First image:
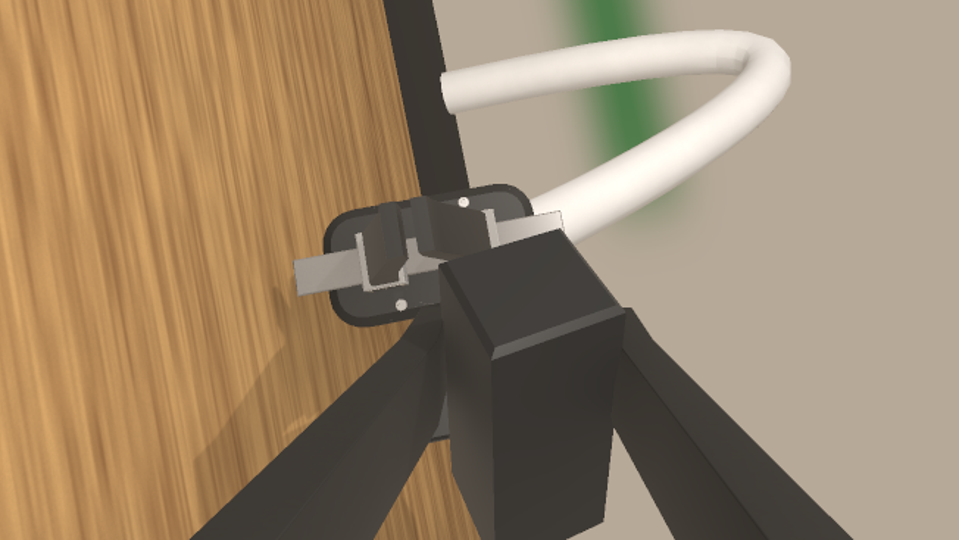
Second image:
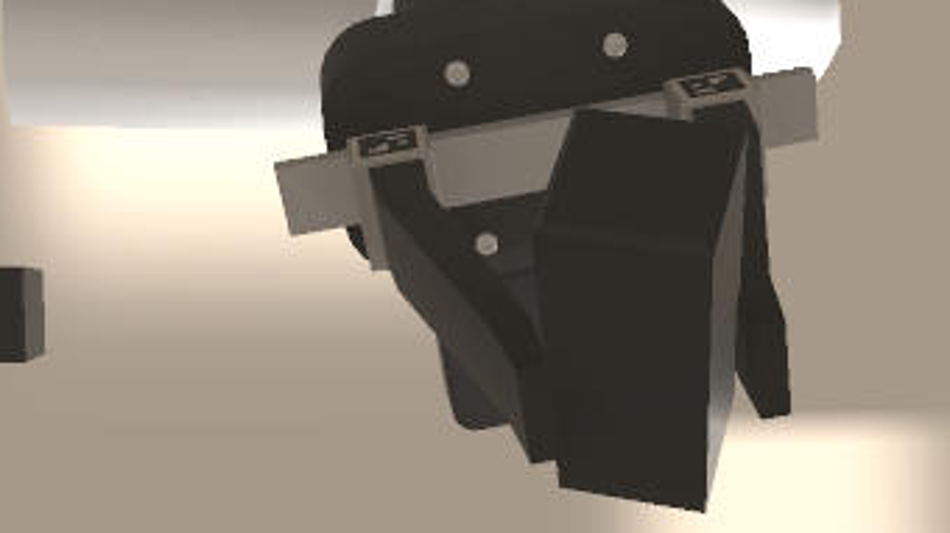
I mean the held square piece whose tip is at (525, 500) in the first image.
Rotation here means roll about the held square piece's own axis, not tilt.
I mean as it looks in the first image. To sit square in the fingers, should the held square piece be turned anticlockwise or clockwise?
clockwise
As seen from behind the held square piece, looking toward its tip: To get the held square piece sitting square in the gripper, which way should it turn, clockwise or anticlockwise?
clockwise
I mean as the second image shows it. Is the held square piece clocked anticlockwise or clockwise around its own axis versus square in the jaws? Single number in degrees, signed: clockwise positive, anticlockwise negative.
25
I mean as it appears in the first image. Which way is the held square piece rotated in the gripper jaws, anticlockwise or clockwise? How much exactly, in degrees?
25 degrees anticlockwise
